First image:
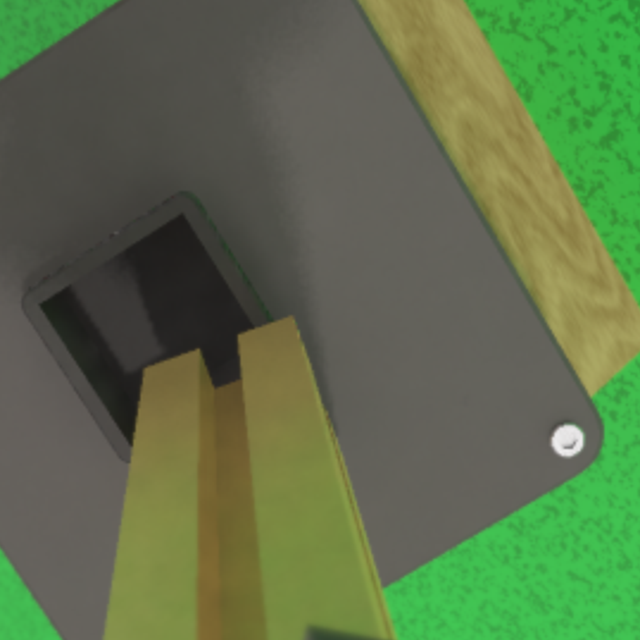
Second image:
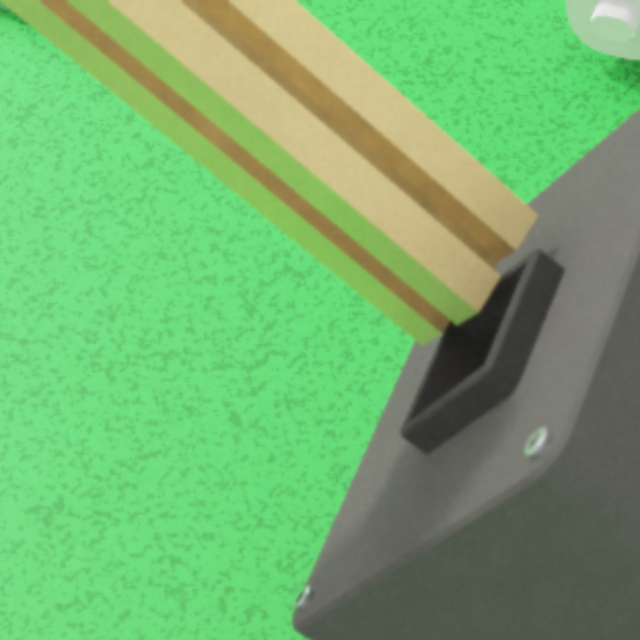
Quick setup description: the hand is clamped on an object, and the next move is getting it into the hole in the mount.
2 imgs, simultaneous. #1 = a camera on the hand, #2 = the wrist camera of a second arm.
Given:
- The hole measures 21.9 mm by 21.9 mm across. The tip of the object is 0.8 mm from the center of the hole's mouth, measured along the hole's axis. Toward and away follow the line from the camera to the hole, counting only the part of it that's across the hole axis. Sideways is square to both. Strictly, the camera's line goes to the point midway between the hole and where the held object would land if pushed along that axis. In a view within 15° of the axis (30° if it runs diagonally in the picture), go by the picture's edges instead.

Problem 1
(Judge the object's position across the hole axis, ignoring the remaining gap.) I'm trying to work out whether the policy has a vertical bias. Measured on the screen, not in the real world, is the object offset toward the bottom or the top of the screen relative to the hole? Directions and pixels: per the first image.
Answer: Bottom

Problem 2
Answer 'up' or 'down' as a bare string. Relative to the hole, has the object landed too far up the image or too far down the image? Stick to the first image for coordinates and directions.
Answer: down

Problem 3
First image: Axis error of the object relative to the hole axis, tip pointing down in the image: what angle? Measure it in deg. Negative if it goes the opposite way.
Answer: -3

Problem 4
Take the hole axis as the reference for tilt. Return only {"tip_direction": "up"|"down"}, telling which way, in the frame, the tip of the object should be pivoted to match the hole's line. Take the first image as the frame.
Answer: {"tip_direction": "down"}

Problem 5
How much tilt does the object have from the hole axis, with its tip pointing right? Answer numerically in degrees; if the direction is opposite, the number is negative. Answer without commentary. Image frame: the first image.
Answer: -1

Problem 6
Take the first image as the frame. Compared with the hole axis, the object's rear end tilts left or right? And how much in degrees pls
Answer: right, 1°

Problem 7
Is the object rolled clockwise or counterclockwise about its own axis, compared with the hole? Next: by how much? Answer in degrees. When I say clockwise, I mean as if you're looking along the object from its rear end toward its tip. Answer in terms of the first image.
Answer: clockwise, 12°

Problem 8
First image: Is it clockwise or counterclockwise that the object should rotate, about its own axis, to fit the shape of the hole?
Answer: counterclockwise
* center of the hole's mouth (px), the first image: (156, 331)
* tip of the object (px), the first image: (244, 413)
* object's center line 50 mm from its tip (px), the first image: (257, 545)
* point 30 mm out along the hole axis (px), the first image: (141, 374)
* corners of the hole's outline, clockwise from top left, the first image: (38, 304), (182, 212), (274, 358), (130, 447)
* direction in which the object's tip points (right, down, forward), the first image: [0.00, -0.28, 0.96]
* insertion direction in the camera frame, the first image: [0.03, -0.23, 0.97]
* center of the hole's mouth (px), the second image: (467, 342)
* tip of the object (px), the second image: (478, 281)
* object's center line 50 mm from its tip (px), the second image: (220, 61)
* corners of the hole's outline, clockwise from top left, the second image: (452, 320), (528, 259), (484, 365), (407, 422)
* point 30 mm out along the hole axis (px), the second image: (305, 220)
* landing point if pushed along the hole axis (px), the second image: (482, 284)
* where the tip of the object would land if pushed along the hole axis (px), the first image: (244, 412)
